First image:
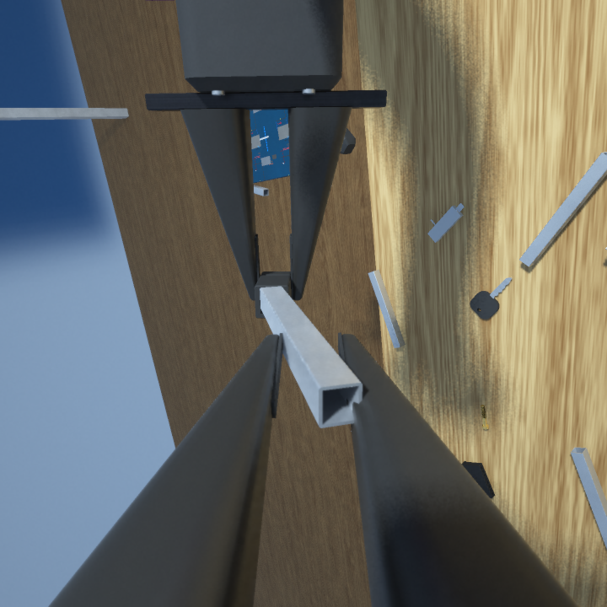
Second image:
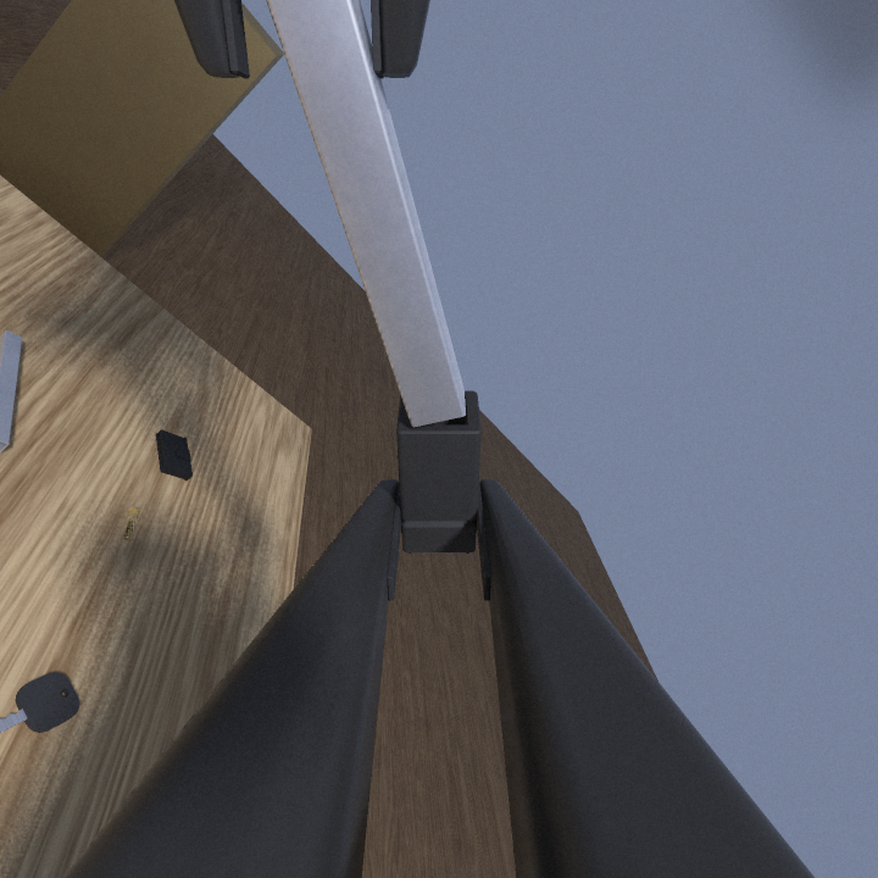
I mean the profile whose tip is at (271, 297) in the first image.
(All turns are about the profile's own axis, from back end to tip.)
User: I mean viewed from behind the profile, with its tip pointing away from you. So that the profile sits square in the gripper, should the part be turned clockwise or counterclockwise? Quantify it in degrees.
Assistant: 0 degrees
